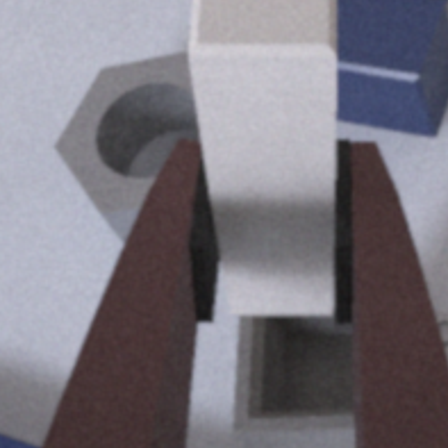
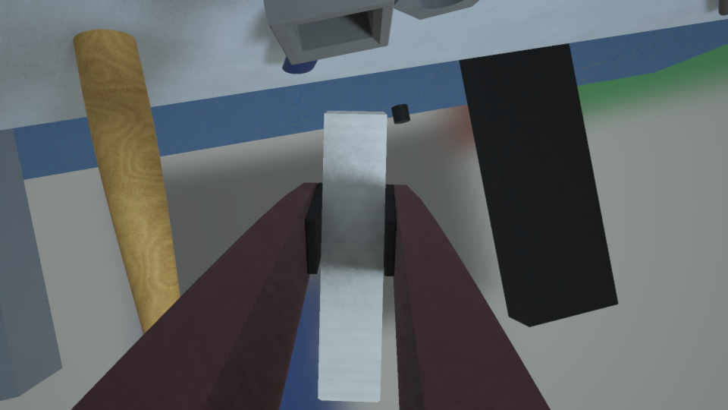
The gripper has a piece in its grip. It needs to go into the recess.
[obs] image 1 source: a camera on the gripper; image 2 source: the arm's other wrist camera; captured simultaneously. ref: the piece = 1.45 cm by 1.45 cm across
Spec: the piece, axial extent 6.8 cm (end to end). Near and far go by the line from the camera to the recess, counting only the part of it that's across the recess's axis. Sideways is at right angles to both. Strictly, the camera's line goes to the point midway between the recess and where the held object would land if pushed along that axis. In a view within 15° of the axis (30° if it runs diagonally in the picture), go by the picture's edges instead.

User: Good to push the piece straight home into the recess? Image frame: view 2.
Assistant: Not yet. Tilt the piece's rear end 12.5 degrees right, pivoting on its tip. Shift the piece 0.65 cm towards the camera. Then push it straight in.
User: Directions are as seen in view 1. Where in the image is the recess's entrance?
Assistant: (316, 353)
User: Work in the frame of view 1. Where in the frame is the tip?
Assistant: (282, 272)
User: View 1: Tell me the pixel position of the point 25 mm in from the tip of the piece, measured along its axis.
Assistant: (276, 193)
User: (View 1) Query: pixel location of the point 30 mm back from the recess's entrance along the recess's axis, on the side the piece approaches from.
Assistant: (267, 277)
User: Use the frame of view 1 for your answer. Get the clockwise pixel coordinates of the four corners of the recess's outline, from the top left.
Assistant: (262, 305), (373, 298), (374, 403), (258, 409)
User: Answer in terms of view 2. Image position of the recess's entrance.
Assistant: (336, 37)
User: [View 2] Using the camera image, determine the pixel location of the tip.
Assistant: (356, 116)
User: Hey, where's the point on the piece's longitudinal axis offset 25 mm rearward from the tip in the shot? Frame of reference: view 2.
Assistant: (354, 217)
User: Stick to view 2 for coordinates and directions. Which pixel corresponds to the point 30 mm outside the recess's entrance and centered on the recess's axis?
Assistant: (361, 164)
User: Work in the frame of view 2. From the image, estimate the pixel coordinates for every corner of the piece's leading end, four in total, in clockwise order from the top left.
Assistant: (328, 110), (383, 111), (382, 121), (333, 120)
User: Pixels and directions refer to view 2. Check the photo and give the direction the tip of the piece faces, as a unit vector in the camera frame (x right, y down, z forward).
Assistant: [0.02, -1.00, -0.01]
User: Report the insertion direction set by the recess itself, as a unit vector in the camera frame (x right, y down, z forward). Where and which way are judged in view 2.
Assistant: [-0.19, -0.98, -0.01]
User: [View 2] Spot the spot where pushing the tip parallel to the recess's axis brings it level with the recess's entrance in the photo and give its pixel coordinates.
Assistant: (343, 46)
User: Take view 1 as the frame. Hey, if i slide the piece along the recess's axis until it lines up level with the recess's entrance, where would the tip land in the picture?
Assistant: (309, 316)
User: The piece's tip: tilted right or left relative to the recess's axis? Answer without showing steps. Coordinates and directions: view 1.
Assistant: left
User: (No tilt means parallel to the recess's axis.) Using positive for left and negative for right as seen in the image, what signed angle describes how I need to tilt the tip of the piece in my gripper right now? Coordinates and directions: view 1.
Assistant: -10.7°
